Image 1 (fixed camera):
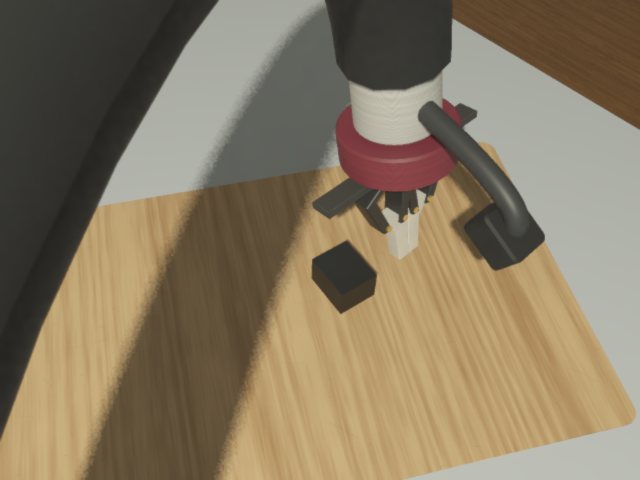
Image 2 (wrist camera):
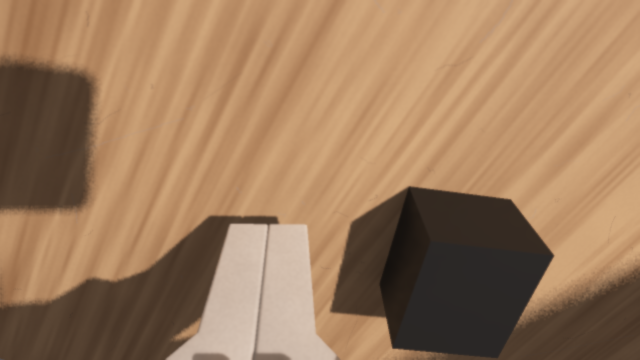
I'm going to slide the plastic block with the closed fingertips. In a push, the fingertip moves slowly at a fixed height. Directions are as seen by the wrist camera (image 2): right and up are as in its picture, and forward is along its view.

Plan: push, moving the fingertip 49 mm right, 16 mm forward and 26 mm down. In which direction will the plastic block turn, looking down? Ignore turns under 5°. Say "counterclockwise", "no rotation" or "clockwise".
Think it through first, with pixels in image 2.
The push goes from (269, 239) to (444, 321).
In image 2, it goes mostly right.
The center of mass is at (453, 271).
The push's line passes below the center of mass.
Pushing right, below the center of mass, turns it counterclockwise.
Answer: counterclockwise

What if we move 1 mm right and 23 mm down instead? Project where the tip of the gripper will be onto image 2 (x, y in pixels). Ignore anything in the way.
(273, 328)
